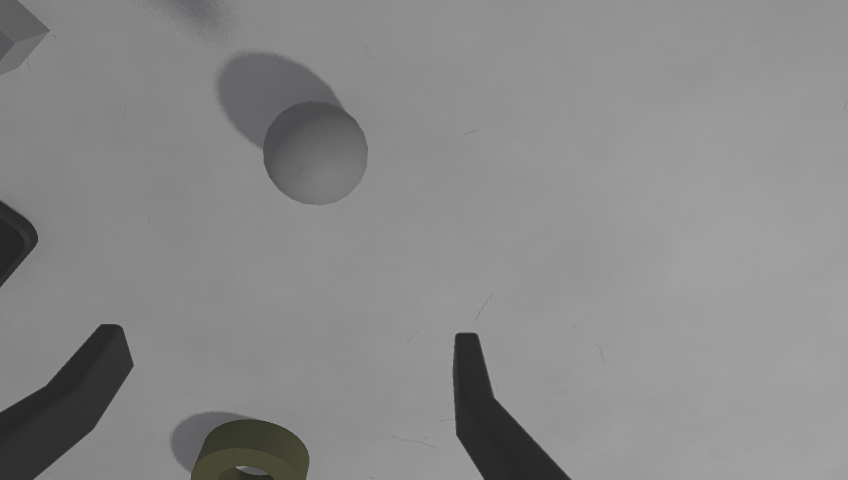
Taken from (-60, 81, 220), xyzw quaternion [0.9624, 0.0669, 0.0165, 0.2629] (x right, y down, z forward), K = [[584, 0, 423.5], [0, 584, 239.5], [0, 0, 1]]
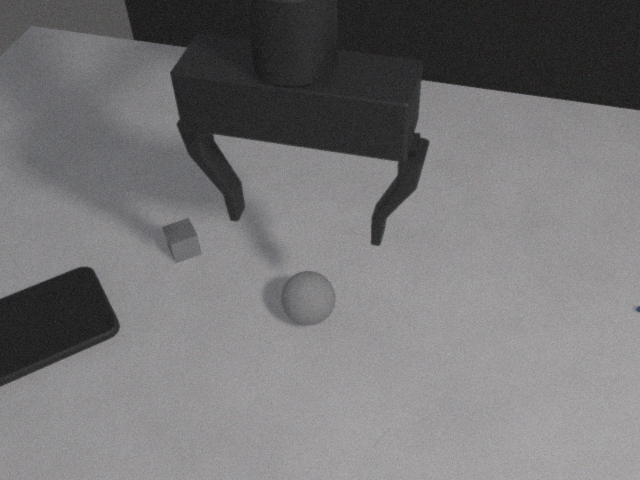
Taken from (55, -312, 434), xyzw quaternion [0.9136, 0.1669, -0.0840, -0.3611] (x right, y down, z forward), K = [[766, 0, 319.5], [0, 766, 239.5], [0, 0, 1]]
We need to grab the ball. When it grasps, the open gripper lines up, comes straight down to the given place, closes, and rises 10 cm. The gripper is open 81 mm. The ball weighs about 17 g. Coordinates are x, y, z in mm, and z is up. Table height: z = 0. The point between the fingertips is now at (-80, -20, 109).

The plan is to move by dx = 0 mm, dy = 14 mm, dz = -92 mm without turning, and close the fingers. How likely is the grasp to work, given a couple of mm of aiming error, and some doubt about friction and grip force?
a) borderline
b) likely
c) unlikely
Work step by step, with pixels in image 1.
Open fingertips: (231, 153) and (448, 159)
Their height above the table: 17 mm
Way in: clear.
The fingers overlap it by 21 mm from their tips.
Width at the pads: 37 mm
Once gripped, the pads press on it head-on.
Weight: about 17 g
Center of mass: (316, 153), 2 mm horizontally from the middle of where it's gripped
The pads can hold that.
Answer: b

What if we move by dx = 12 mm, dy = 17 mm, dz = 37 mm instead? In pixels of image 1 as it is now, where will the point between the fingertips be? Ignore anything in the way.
(321, 422)

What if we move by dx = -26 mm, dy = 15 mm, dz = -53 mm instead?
(242, 191)
